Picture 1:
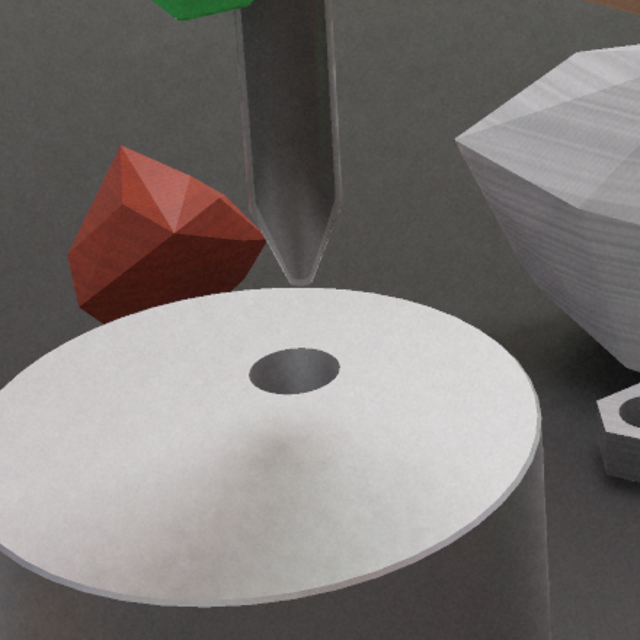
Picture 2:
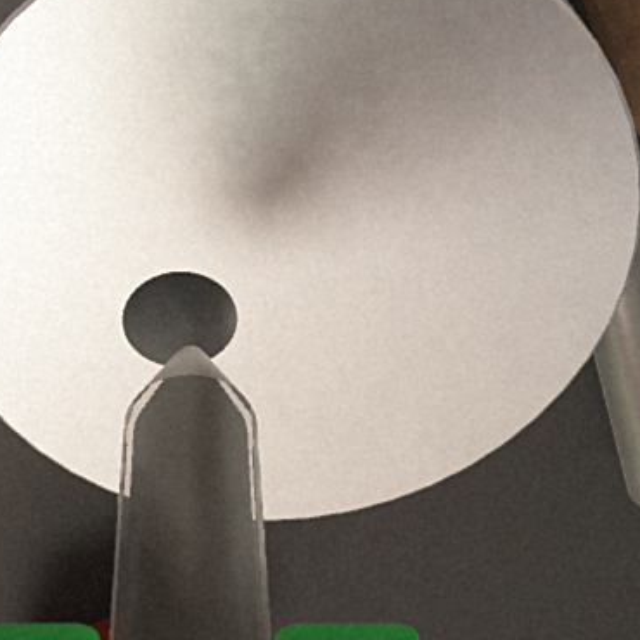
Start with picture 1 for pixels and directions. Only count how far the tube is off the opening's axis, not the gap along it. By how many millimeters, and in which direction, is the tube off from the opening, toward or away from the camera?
6.9 mm toward the camera

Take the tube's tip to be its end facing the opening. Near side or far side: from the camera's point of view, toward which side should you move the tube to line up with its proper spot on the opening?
Far side

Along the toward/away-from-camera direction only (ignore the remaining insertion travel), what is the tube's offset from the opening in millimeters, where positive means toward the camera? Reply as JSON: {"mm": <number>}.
{"mm": 6.9}

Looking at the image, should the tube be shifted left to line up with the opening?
Yes

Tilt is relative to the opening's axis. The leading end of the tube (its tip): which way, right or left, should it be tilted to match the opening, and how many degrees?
Right, 2°
